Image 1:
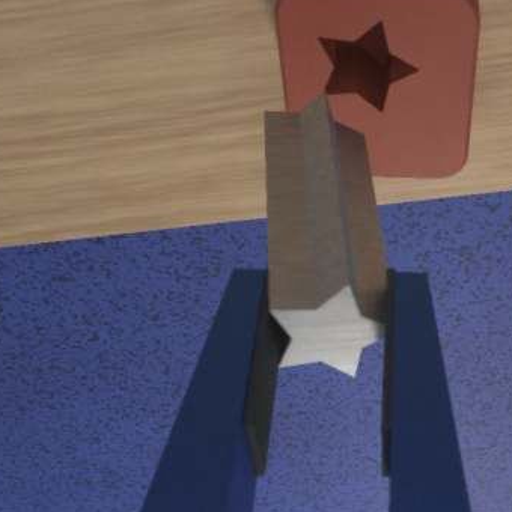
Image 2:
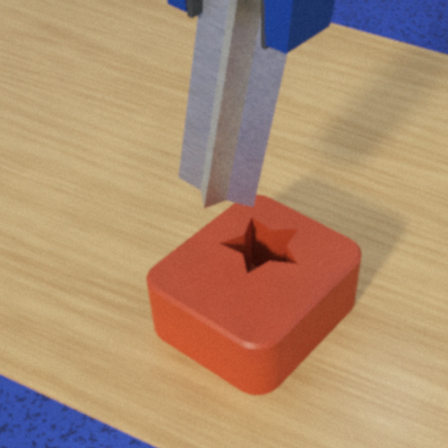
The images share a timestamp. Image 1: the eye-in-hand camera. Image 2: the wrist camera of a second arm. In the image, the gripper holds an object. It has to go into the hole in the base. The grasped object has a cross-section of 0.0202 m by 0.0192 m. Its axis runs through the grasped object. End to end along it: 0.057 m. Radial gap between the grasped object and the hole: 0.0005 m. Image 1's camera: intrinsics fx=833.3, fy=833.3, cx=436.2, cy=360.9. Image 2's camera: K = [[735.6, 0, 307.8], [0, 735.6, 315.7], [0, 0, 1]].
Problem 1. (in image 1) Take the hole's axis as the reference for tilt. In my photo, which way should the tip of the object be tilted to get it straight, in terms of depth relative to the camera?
Toward the camera

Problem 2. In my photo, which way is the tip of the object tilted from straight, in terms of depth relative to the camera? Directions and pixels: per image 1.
Away from the camera

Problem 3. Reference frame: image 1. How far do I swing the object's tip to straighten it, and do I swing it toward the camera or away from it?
7.3°, toward the camera

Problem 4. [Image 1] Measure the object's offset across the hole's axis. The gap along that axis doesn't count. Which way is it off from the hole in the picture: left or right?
Left

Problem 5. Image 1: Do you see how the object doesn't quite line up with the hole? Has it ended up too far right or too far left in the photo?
It's ended up too far left.

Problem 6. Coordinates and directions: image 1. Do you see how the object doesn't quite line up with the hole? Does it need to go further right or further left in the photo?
It needs to go further right.

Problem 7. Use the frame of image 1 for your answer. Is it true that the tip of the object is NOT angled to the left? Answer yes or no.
no

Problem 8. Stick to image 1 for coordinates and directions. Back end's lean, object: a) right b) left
a

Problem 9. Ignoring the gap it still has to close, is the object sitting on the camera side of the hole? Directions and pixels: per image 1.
No
